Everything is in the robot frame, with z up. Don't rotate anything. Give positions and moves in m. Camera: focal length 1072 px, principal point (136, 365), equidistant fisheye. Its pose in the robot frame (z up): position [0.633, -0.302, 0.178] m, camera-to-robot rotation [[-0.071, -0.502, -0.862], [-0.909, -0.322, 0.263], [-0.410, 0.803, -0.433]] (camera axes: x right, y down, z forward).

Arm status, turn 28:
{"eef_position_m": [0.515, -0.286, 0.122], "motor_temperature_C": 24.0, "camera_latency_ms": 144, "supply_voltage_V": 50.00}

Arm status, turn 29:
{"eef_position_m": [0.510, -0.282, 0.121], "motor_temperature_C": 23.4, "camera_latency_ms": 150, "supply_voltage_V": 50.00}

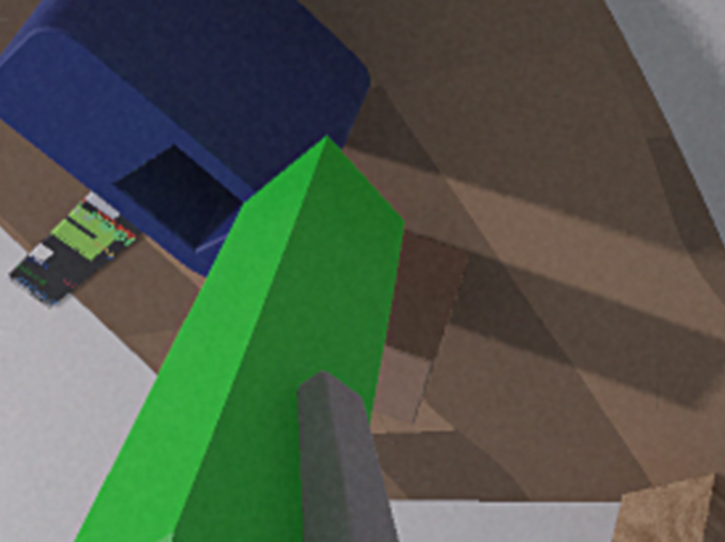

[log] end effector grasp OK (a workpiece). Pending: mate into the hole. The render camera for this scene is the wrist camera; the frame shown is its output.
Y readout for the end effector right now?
-0.282 m
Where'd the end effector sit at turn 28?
[0.515, -0.286, 0.122]
